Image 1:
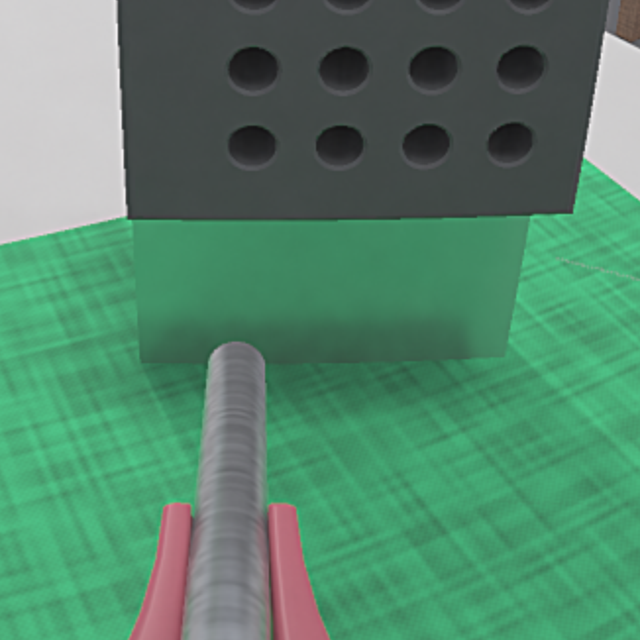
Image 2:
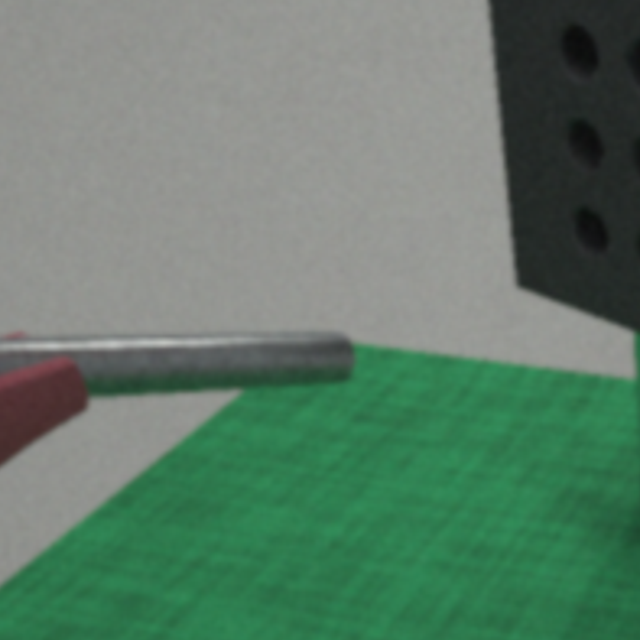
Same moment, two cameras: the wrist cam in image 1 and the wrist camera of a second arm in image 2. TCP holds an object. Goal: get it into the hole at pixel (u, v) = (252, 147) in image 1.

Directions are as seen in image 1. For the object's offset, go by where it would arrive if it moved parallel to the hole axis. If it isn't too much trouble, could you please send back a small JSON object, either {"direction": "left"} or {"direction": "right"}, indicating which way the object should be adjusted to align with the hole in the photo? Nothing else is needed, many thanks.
{"direction": "right"}

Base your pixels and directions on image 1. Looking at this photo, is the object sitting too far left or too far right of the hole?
It's sitting too far left.

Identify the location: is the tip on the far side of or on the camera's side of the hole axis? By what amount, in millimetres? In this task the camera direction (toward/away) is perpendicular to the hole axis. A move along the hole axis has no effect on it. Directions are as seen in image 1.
4.2 mm to the far side

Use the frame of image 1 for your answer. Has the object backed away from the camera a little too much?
Yes

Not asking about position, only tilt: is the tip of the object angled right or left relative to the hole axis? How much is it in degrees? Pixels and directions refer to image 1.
1° right

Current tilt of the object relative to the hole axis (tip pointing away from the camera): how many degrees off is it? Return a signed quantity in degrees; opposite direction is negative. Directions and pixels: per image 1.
20

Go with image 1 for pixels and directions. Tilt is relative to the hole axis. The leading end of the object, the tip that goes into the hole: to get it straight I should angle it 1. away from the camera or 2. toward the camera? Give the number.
2
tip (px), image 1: (236, 367)
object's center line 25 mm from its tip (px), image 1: (232, 463)
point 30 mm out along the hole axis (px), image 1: (255, 269)
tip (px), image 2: (339, 357)
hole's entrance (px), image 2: (588, 233)
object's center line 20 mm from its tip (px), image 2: (197, 363)
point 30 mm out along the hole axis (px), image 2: (433, 297)
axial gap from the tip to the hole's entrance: 44.5 mm
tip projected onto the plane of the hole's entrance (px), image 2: (579, 255)
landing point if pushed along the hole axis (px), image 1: (235, 170)

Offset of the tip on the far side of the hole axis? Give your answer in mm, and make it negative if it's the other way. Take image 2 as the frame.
4.3
